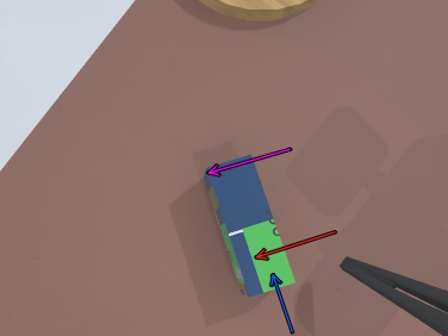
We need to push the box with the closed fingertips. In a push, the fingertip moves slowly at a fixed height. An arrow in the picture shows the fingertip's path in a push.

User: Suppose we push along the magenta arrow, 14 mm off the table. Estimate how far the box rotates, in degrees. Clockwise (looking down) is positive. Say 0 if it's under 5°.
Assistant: -29

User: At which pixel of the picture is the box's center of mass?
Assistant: (246, 226)

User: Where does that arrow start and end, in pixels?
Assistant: From (290, 149) to (208, 172)
